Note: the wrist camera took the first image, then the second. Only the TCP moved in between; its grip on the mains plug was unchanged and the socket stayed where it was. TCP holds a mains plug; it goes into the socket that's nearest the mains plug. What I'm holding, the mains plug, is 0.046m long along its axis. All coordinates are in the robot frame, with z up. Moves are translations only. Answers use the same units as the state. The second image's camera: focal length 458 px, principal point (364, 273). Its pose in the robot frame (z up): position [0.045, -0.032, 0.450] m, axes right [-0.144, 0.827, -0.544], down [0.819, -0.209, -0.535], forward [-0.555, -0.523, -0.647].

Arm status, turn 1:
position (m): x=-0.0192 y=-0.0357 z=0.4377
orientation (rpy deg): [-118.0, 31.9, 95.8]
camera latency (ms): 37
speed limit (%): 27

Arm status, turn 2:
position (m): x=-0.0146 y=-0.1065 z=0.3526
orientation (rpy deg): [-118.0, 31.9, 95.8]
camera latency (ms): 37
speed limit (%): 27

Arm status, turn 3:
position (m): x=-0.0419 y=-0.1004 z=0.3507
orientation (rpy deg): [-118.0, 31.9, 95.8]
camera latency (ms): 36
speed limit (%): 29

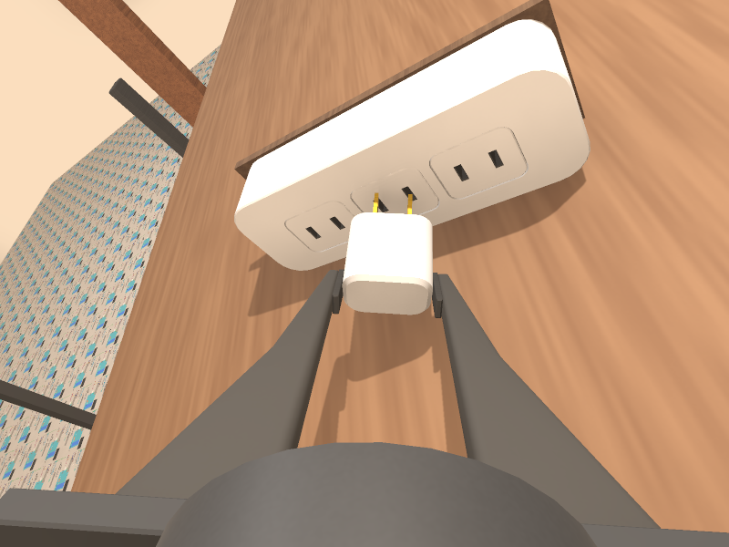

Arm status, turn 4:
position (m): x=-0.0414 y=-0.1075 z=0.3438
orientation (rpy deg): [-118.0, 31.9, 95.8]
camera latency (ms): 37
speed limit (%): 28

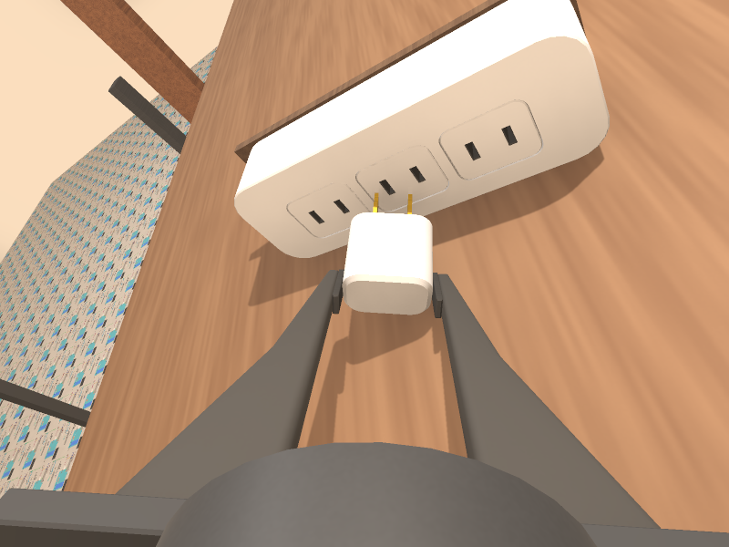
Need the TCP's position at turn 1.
x=-0.0192 y=-0.0357 z=0.4377

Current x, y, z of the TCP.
x=-0.0414 y=-0.1075 z=0.3438
